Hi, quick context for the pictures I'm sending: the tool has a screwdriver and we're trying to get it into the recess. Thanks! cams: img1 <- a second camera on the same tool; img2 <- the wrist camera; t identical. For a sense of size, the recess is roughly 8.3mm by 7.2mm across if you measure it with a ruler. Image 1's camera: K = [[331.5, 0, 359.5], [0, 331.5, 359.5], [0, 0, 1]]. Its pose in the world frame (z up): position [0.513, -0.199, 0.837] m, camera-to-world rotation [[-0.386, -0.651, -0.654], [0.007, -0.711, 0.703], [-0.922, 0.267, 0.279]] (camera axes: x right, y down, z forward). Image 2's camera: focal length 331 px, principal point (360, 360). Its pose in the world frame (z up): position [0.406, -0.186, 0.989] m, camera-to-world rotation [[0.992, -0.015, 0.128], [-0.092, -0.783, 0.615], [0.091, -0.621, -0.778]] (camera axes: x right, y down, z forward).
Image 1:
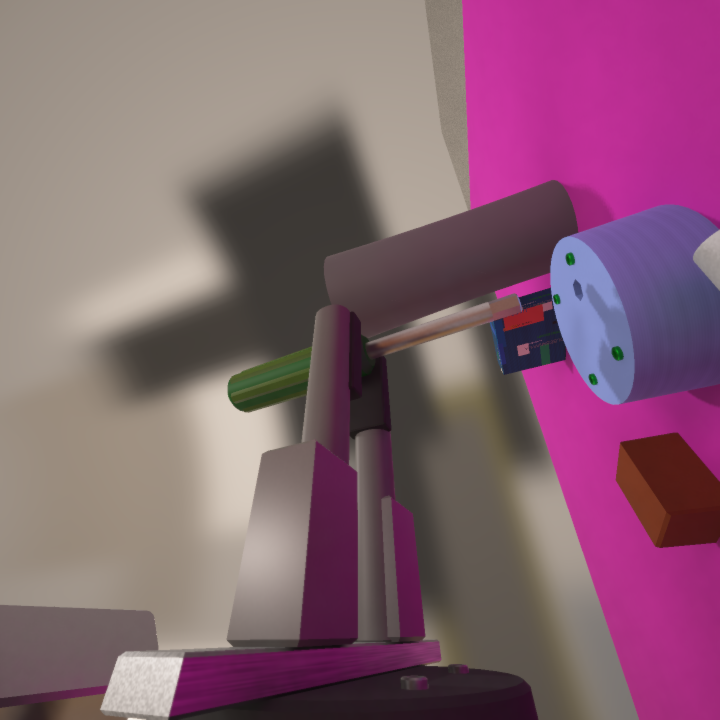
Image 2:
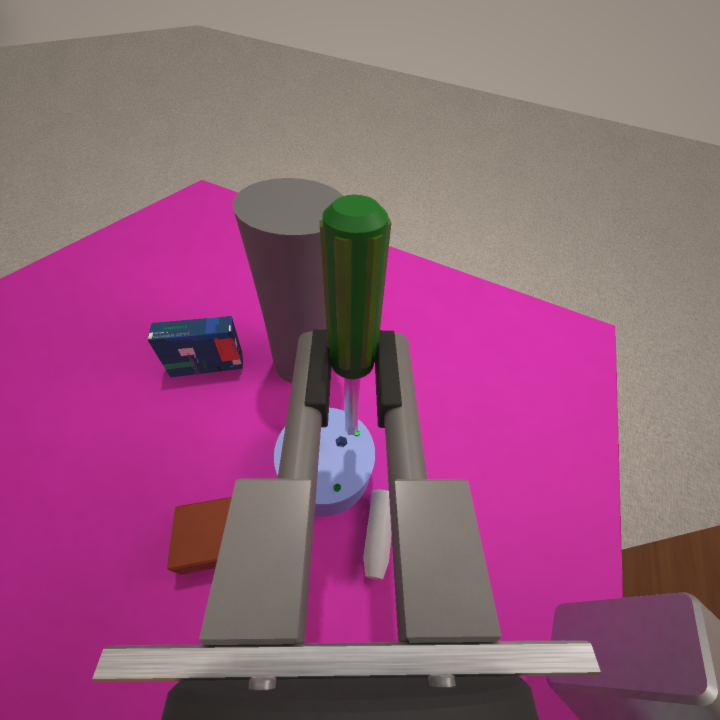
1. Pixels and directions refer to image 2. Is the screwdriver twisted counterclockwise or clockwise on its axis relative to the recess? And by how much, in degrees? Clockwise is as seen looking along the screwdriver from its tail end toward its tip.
counterclockwise, 18°
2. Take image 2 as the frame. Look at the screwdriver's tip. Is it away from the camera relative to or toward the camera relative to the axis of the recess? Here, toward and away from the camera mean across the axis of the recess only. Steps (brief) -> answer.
Image 2: tip at (351, 430), recess at (341, 441)
Image 1: tip at (519, 302), recess at (577, 290)
Let g be the gap along the axis, d the offset away from image 2's camera, and s the offset to the right in image 2
s ≈ 5.1 mm
In image 2 it looks 7.2 mm out along the axis: 0.42 g + 0.91 d - 0.03 s = 7.2
In image 1 it looks 18.0 mm out along the axis: 0.95 g + 0.19 d - 0.25 s = 18.0
Solving: g = 20.6 mm, d = -1.4 mm
So: toward
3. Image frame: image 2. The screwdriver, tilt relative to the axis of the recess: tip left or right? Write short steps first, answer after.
Tip at (351, 430)
50 mm back along its center line: (352, 379)
If it were straight, that would be at (358, 381)
The difference has a component of 6.7 px left
At about 2.12 px/mm, that's 6.7 / 2.12 = 3.2 mm
Its tail end leans asin(3.2 / 50) = 4° that way, so its tip points right
So: right
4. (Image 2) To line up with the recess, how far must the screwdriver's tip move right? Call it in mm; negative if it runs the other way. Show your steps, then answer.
Tip at (351, 430), recess at (341, 441)
Gap along the axis ≈ 20.6 mm
Pushed straight in, it lands at (349, 444)
Its miss has a component of 7.9 px right
Scale that way ≈ 1.57 px/mm
Offset = 7.9 / 1.57 = 5.0 mm
So: -5.0
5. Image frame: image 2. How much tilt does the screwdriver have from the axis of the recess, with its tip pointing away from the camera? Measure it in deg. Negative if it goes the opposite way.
-1
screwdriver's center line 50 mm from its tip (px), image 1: (391, 343)
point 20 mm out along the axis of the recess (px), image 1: (519, 307)
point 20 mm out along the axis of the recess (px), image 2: (343, 427)
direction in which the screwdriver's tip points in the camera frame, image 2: [-0.03, 0.64, 0.77]
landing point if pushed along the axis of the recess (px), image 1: (581, 283)
